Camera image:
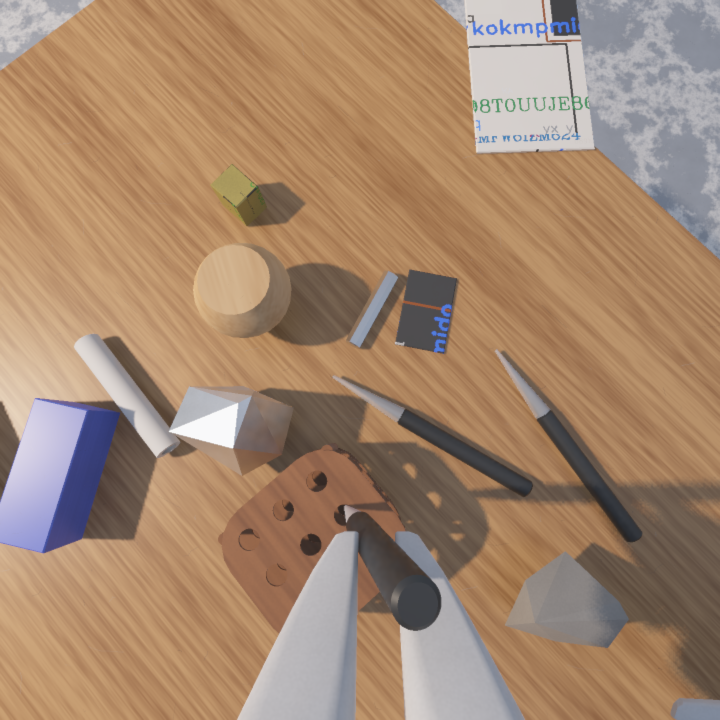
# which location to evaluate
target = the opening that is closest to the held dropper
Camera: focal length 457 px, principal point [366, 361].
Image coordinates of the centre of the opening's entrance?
[344, 515]
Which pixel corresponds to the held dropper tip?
[346, 507]
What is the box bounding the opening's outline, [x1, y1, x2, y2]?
[333, 504, 355, 526]
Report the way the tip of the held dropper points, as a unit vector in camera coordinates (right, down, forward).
[-0.15, 0.16, 0.97]
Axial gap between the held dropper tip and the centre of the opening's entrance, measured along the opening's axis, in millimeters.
Unclear when looking along the axis: roughly 0 to 9 mm. A side view would settle it.
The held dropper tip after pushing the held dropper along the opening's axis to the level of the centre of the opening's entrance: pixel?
[346, 506]
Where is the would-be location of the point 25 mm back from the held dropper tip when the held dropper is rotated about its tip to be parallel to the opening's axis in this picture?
[343, 518]
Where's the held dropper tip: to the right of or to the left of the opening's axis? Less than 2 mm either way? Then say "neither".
neither
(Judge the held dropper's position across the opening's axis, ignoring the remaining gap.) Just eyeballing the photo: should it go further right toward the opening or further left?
It should go further left.
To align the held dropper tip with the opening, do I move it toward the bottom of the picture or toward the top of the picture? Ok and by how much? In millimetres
down, 4 mm
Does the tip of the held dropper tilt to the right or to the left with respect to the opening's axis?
left
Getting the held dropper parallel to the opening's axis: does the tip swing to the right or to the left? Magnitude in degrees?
right, 9°
